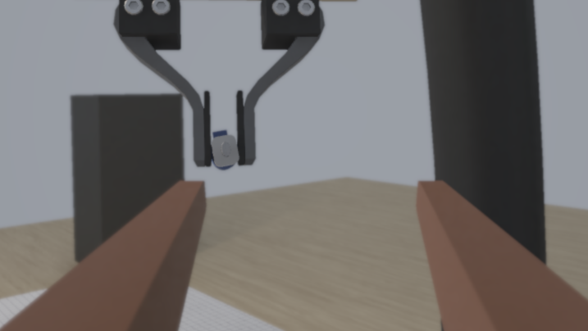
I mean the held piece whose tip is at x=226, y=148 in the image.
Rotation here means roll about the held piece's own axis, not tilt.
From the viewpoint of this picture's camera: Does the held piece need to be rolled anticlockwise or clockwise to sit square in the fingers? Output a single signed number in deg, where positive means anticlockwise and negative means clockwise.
-9
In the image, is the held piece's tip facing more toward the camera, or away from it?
toward
